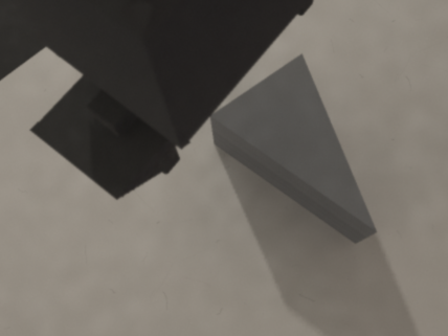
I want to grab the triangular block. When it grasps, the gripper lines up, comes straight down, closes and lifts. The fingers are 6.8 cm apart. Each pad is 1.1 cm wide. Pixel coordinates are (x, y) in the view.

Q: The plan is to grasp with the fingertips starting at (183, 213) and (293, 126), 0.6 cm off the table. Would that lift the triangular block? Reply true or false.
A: false
